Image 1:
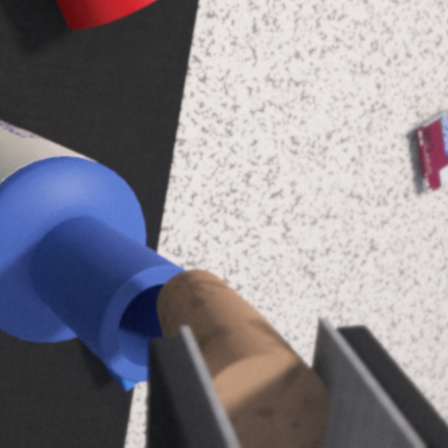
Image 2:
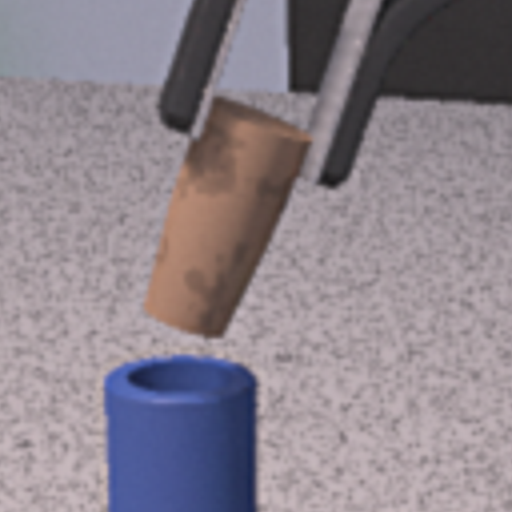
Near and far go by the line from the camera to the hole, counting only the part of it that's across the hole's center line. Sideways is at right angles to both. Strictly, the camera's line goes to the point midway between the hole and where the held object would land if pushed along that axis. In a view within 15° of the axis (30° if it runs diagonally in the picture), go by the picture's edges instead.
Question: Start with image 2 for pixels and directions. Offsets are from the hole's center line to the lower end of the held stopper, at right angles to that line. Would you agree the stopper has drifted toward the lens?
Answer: Yes
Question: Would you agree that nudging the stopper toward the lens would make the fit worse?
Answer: Yes
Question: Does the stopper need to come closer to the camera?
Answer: No.
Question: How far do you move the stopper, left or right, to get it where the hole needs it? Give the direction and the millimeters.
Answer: 0.6 mm left
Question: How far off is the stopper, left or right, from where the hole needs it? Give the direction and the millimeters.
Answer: 0.6 mm right
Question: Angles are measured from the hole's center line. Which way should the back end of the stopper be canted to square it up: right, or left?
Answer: It should be canted left.
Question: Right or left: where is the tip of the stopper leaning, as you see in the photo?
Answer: left
